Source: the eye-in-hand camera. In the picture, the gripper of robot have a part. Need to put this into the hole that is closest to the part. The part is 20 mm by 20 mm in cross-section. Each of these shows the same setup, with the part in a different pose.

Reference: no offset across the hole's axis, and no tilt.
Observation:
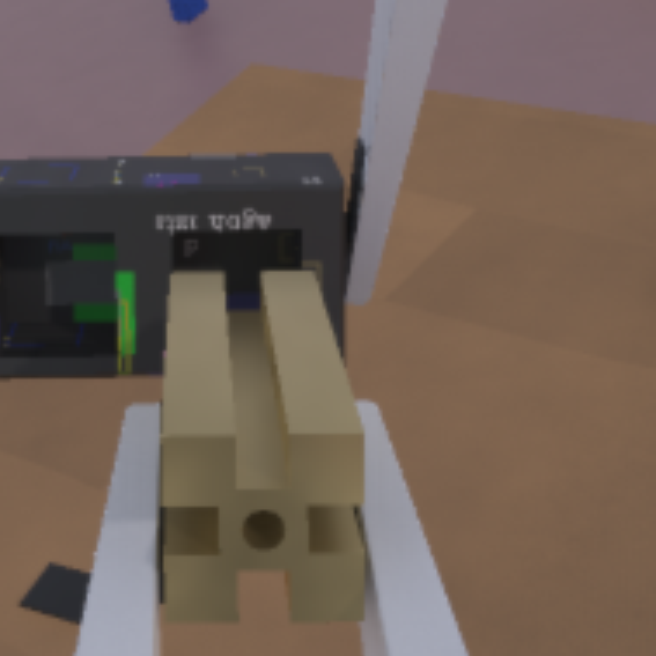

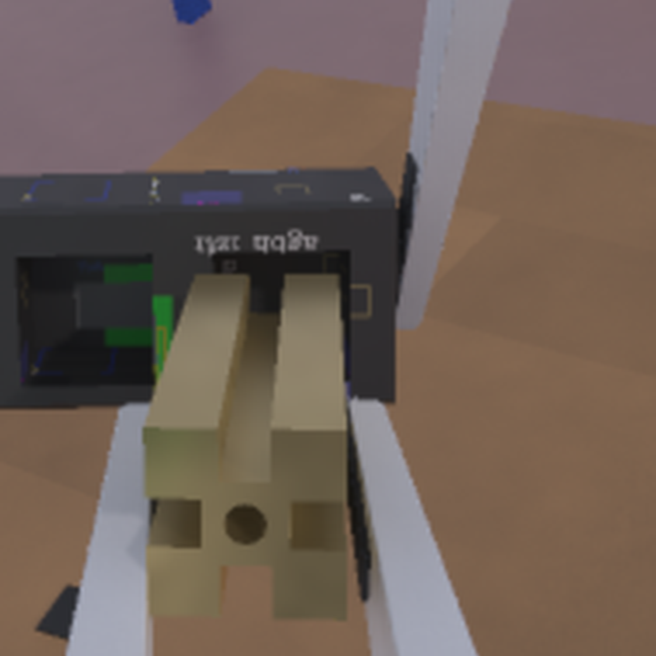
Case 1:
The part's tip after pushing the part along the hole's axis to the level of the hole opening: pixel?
(263, 319)
